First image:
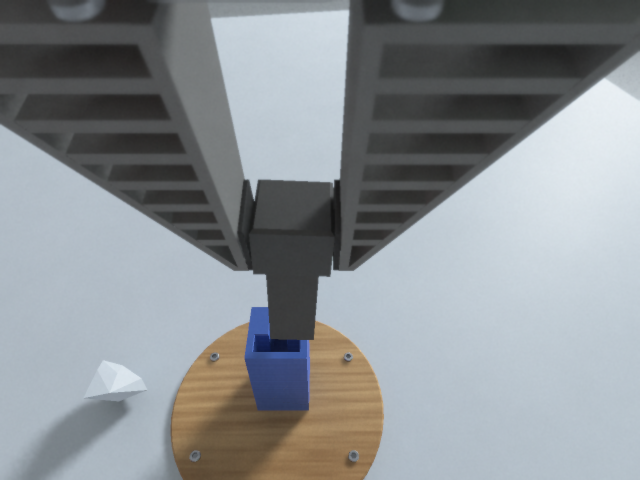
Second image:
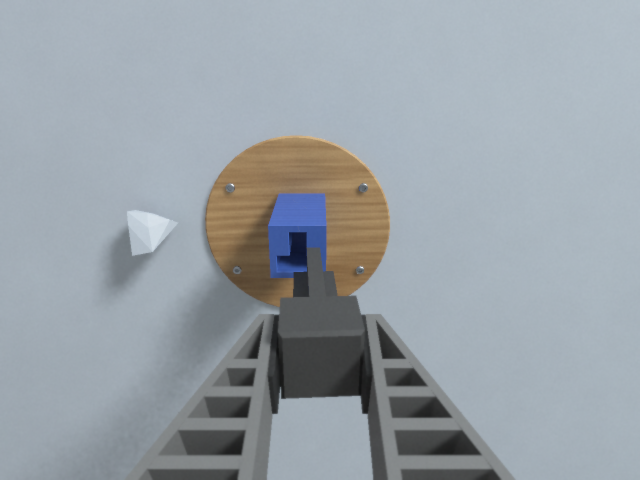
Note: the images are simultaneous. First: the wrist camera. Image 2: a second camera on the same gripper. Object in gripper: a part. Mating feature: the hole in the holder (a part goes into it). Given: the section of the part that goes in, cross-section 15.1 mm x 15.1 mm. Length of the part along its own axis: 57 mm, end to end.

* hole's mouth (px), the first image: [277, 331]
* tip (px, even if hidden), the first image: [293, 322]
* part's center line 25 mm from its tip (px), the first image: [293, 279]
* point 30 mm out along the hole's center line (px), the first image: [271, 281]
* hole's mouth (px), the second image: [297, 252]
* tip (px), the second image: [313, 264]
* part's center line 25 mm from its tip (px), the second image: [316, 299]
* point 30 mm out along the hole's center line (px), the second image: [293, 289]
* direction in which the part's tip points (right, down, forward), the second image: [-0.05, -0.40, 0.92]
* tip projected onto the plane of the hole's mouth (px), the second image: [313, 255]
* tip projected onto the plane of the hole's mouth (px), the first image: [294, 334]

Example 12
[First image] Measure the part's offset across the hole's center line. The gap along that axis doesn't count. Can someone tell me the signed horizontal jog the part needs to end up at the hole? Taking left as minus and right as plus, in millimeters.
-6.0 mm

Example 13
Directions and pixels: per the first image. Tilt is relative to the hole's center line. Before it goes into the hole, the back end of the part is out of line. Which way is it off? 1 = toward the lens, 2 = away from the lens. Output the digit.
1

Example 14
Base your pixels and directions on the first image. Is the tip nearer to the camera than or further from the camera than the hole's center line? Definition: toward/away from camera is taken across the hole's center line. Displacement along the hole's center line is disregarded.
nearer

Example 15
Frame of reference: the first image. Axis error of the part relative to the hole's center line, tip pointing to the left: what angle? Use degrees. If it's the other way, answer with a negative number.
3

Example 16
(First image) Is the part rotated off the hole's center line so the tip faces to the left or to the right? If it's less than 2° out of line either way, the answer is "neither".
left
